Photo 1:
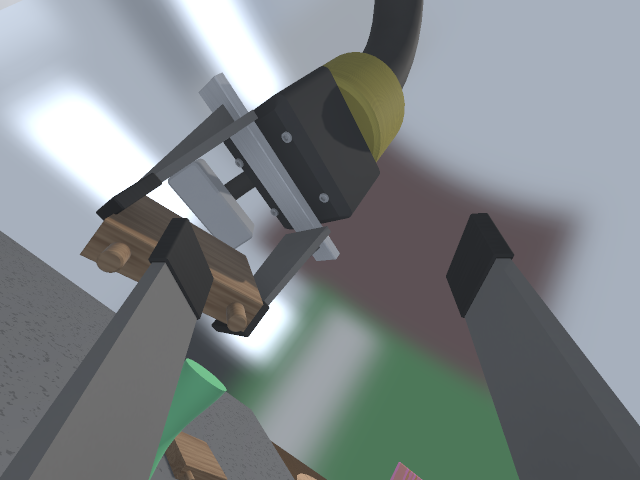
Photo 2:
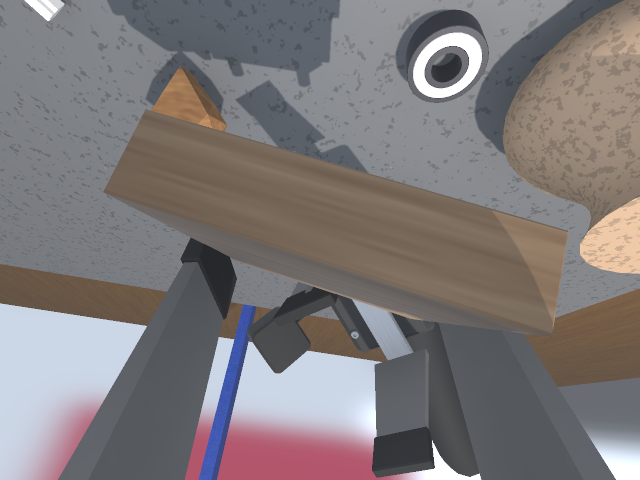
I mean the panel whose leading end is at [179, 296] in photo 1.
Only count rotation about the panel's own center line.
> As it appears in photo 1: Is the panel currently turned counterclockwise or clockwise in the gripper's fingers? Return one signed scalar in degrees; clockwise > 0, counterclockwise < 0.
-19
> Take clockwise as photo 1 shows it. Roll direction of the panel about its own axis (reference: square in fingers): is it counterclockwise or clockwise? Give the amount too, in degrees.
counterclockwise, 19°
